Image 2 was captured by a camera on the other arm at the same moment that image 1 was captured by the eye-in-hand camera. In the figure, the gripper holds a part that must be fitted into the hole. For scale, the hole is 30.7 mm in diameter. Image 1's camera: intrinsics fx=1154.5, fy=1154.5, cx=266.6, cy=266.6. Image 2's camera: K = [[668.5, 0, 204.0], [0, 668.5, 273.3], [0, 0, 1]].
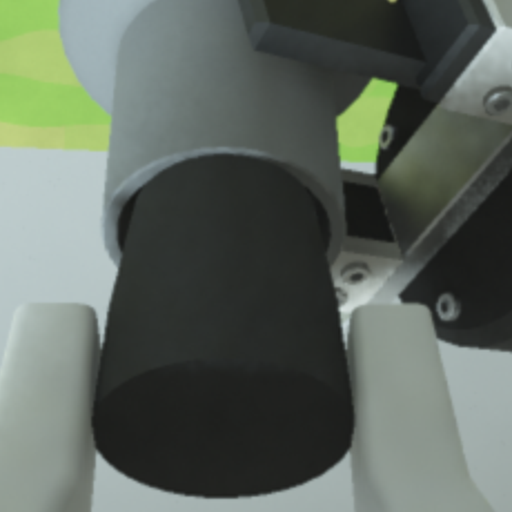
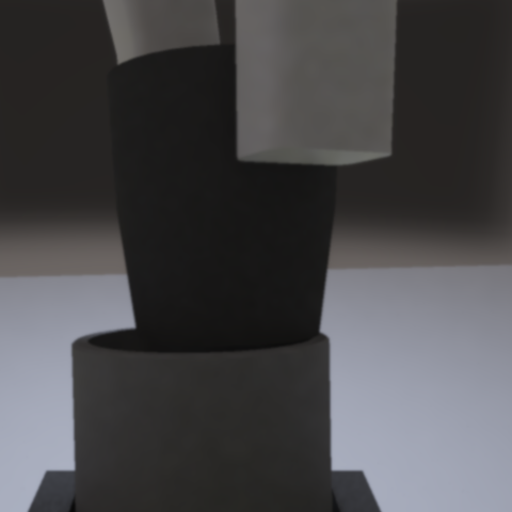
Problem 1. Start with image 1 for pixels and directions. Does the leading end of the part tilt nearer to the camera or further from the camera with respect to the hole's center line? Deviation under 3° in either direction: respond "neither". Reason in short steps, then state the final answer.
Leading end at (224, 218)
30 mm back along its center line: (223, 398)
If it were straight, that would be at (223, 398)
The difference has a component of 0.0 px nearer to the camera
At about 4.45 px/mm, that's 0.0 / 4.45 = 0.0 mm
Its rear end leans asin(0.0 / 30) = 0° that way
=> neither

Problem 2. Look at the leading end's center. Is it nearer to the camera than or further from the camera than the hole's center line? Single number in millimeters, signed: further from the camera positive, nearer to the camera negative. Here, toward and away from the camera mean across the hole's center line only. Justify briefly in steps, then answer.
Image 1: leading end at (224, 218), hole at (224, 236)
Image 2: leading end at (227, 333), hole at (200, 336)
Let g be the gap along the axis, d the offset away from image 1's camera, and s the offset to the right in image 1
s ≈ 0.1 mm
In image 1 it looks -2.6 mm out along the axis: 0.75 g + 0.66 d = -2.6
In image 2 it looks 0.4 mm out along the axis: 0.99 g - 0.05 d - 0.11 s = 0.4
Solving: g = 0.2 mm, d = -4.2 mm
=> -4.2

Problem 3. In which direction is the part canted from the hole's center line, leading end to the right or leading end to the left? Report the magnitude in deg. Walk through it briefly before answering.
Leading end at (224, 218)
30 mm back along its center line: (223, 398)
If it were straight, that would be at (223, 398)
The difference has a component of 0.0 px to the left
At about 8.09 px/mm, that's 0.0 / 8.09 = 0.0 mm
Its rear end leans asin(0.0 / 30) = 0° that way
=> 0°
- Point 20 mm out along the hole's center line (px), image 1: (223, 350)
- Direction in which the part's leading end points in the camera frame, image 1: [-0.02, -0.77, 0.64]
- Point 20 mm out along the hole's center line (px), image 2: (197, 190)
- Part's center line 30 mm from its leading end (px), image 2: (223, 118)
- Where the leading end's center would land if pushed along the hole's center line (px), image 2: (227, 334)
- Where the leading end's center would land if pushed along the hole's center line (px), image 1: (224, 217)

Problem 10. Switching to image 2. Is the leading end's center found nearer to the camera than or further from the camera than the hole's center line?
Further
